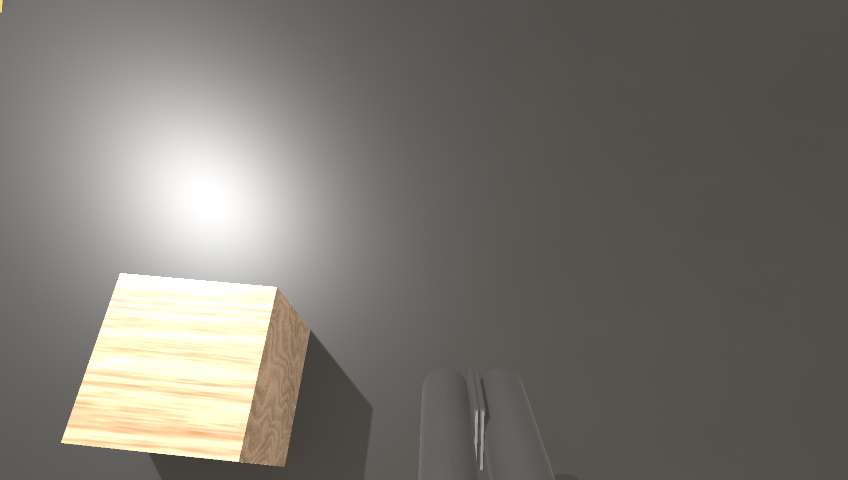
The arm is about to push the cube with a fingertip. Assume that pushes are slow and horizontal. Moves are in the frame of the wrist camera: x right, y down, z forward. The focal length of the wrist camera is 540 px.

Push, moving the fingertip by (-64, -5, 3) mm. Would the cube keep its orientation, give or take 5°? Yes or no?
Yes

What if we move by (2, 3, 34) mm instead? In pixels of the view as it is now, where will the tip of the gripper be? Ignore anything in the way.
(468, 374)

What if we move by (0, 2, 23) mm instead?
(465, 379)
